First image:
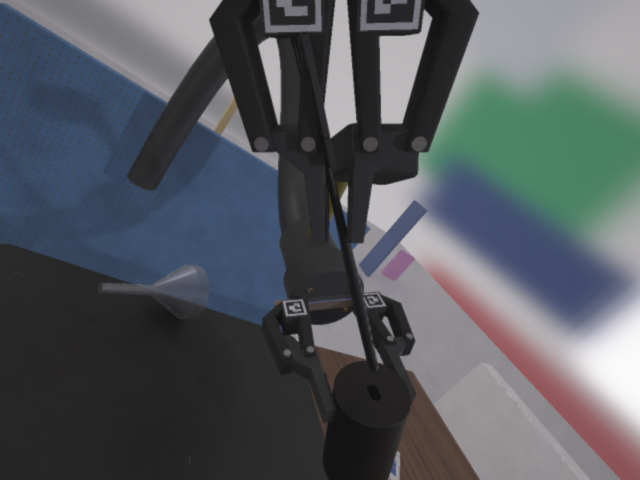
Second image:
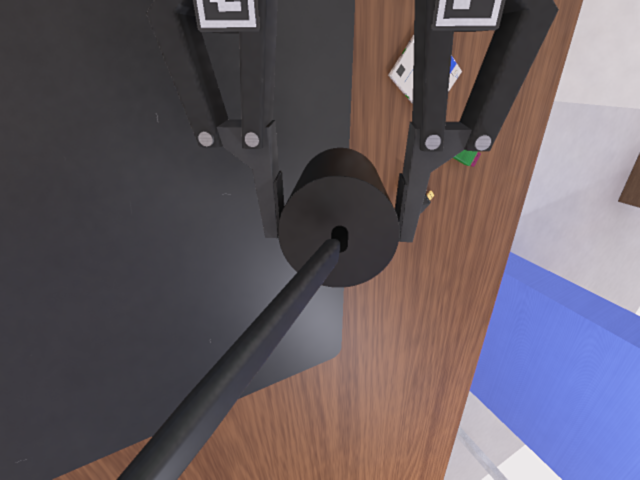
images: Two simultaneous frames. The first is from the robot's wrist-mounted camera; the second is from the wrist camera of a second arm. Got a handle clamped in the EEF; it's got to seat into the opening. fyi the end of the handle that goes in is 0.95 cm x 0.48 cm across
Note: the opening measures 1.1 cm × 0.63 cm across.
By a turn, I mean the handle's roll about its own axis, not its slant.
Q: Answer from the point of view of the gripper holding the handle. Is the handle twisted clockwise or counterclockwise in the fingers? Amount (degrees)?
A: counterclockwise, 18.0°

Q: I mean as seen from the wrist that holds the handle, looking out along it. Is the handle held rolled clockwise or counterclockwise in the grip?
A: counterclockwise

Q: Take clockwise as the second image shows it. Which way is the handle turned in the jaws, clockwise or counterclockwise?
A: counterclockwise
